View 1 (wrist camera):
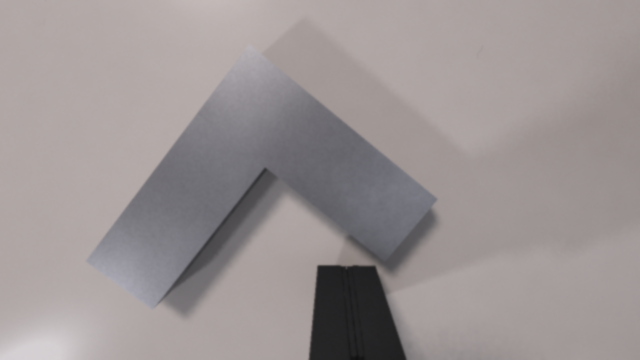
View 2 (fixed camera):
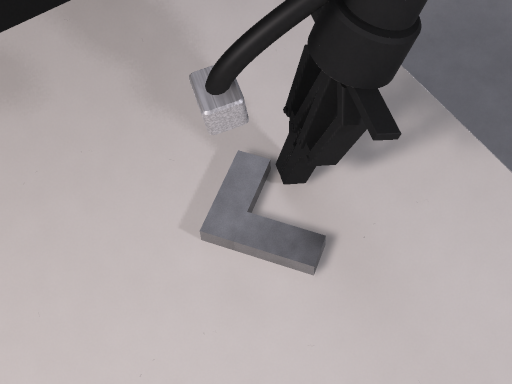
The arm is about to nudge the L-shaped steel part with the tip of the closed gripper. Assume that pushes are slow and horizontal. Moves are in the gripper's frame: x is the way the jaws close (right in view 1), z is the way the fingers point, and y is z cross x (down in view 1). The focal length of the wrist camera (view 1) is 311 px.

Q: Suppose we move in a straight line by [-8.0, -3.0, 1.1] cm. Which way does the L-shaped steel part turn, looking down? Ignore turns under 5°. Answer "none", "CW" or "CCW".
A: CW

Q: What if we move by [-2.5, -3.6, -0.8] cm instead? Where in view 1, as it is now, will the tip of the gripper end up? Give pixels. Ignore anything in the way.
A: [257, 203]
